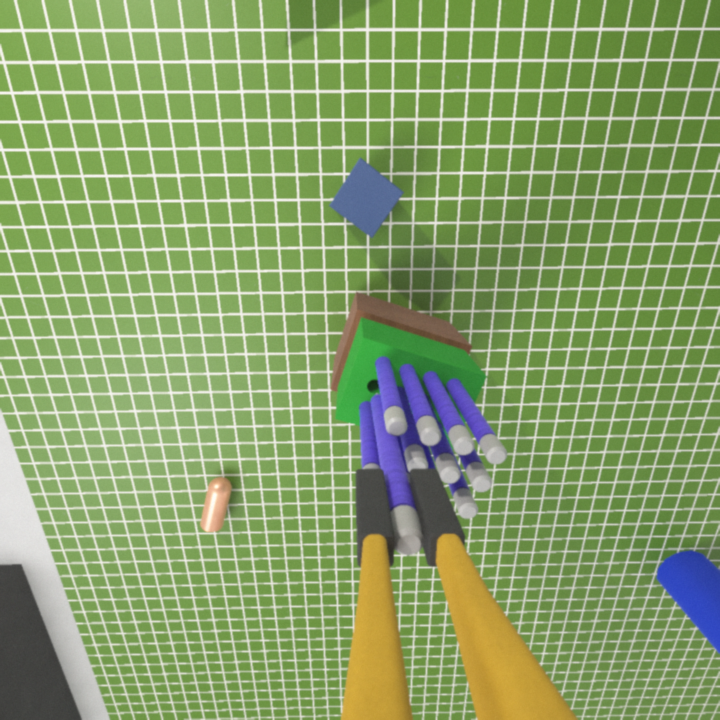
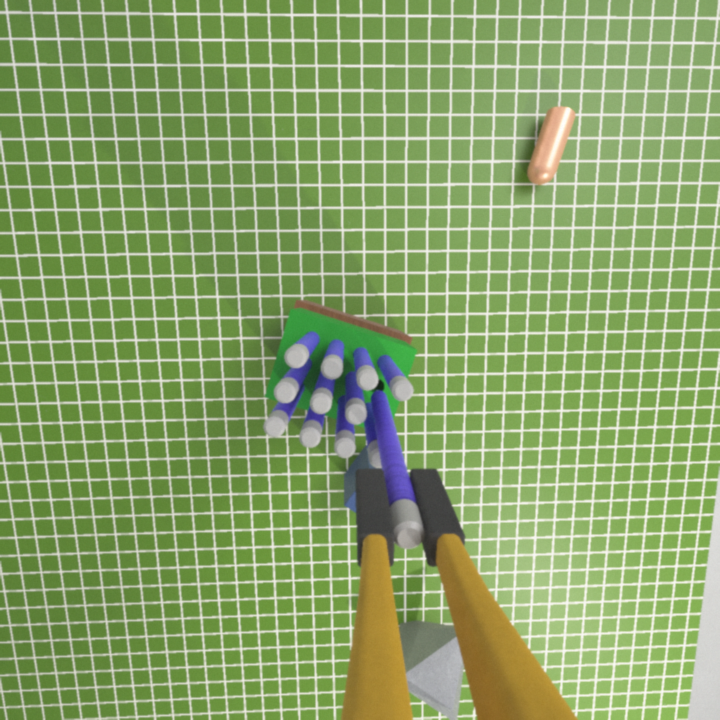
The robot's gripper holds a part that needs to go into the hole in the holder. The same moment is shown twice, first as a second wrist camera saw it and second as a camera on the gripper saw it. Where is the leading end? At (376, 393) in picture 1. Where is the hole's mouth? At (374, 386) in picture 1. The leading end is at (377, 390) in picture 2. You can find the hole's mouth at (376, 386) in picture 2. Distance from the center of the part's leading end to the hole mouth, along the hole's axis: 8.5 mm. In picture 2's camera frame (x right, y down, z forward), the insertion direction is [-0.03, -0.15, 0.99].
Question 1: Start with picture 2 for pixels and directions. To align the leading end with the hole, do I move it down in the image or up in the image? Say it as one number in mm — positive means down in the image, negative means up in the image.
0.0

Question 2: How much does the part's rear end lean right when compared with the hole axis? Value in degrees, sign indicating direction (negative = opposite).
-0.4

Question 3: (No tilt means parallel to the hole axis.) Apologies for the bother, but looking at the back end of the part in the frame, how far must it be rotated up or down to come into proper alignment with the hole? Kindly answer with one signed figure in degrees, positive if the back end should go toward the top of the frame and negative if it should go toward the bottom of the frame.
+5.6°

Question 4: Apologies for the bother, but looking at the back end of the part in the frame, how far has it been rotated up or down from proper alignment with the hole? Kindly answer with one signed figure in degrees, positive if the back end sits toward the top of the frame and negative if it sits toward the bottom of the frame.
-5.6°
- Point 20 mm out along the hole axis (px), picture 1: (377, 404)
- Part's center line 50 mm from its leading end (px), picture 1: (386, 440)
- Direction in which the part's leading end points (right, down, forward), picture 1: [-0.03, -0.24, 0.97]
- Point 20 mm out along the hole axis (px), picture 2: (380, 396)
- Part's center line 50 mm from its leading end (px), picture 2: (386, 435)
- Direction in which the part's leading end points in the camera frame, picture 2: [-0.03, -0.24, 0.97]
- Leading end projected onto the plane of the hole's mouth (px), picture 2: (375, 386)
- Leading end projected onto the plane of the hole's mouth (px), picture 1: (375, 386)

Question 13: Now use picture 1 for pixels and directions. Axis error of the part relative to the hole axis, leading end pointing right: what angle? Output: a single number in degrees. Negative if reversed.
-1.2

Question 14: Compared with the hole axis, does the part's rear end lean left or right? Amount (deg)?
Right, 1.2 deg
